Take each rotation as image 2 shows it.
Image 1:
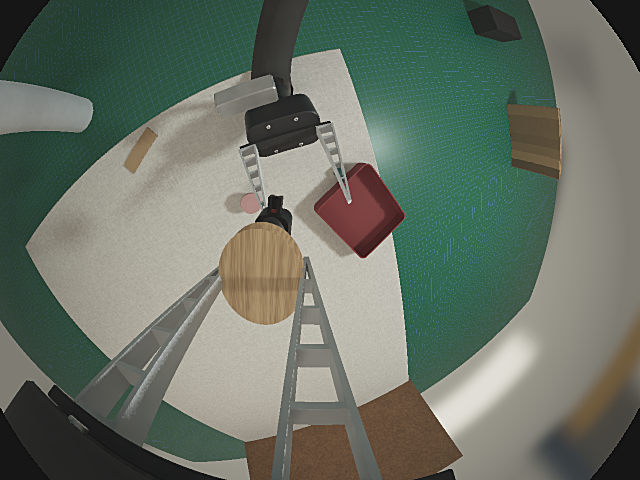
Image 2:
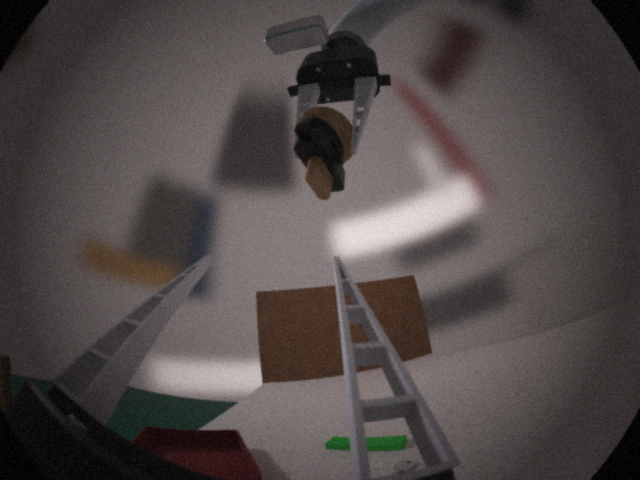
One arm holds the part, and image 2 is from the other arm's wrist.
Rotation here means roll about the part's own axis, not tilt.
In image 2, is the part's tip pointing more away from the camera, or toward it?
toward
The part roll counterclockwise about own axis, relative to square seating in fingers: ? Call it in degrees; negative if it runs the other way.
8
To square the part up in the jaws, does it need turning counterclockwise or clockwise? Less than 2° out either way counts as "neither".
clockwise
